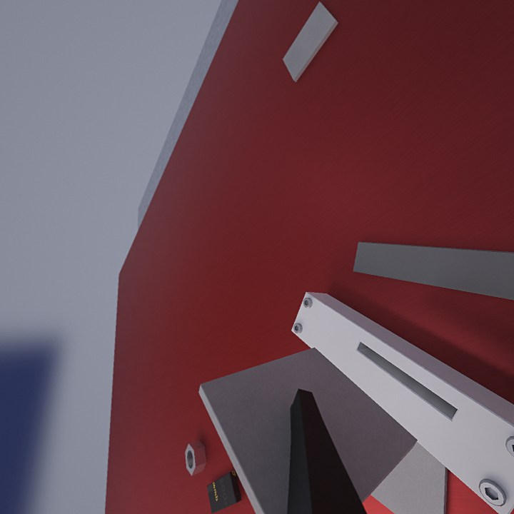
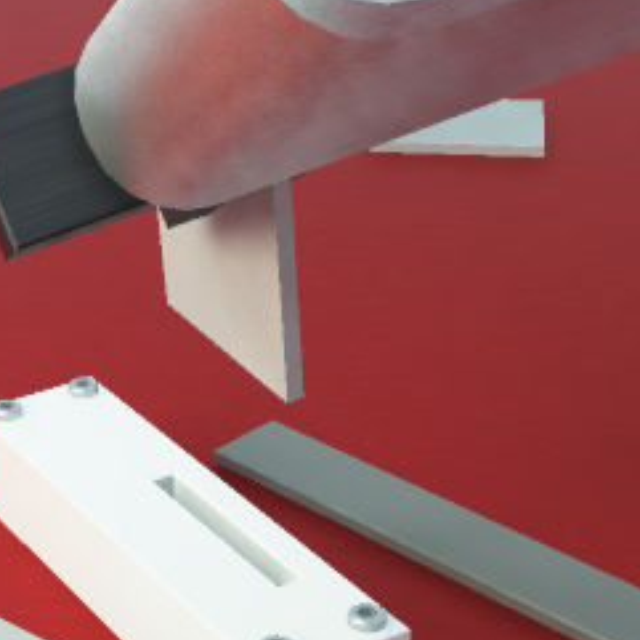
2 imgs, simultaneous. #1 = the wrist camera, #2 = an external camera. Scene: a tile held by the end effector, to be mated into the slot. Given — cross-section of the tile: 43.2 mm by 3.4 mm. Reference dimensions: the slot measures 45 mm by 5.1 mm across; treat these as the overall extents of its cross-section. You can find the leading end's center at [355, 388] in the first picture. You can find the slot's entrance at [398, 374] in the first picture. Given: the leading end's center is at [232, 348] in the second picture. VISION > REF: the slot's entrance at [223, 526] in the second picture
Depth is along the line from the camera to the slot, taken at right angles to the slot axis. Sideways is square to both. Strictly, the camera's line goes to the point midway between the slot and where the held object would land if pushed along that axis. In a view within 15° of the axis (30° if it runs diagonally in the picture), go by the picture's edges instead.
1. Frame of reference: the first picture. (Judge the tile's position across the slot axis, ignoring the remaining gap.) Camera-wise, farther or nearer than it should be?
Nearer

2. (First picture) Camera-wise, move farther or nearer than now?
Farther

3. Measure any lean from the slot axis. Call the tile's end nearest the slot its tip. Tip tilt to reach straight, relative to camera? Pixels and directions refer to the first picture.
5° away from the camera.

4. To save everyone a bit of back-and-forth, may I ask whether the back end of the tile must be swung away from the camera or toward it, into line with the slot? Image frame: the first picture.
Toward

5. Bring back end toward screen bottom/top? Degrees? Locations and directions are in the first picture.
Toward screen top, 6°

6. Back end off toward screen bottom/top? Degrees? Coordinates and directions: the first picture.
Toward screen bottom, 6°

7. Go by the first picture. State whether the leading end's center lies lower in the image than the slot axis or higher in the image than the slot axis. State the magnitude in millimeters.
0.3 mm higher

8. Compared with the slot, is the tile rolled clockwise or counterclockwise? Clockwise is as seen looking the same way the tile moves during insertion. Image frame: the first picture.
Clockwise

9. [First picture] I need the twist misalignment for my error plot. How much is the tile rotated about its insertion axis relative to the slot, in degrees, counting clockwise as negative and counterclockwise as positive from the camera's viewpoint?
-3°

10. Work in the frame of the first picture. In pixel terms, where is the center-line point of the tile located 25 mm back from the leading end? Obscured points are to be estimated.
[311, 413]

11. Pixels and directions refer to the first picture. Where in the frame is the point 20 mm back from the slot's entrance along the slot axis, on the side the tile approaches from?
[378, 382]

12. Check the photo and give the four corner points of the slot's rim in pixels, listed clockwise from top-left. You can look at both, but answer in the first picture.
[360, 341], [457, 409], [451, 419], [356, 349]

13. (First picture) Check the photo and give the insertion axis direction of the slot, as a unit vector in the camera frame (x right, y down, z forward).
[0.79, 0.14, 0.60]

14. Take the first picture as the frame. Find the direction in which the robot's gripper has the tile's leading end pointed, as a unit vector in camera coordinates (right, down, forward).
[0.80, 0.01, 0.60]

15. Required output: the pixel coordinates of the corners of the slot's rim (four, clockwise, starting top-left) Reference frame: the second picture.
[152, 479], [173, 472], [301, 577], [278, 585]

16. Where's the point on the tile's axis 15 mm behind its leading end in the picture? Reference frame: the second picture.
[226, 279]

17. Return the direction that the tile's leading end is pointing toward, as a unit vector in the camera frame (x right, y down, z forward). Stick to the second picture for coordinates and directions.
[0.17, 0.81, 0.56]

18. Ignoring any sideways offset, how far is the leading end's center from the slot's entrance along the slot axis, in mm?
39.0 mm

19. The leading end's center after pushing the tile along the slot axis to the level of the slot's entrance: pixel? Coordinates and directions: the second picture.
[229, 525]

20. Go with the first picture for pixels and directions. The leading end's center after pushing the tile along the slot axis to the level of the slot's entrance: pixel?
[401, 373]

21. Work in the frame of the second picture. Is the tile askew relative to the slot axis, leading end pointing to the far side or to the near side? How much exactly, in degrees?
6° to the far side

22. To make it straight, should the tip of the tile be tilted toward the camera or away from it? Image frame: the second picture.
The tip should be tilted 6° toward the camera.

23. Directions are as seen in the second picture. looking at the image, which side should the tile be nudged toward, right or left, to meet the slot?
left
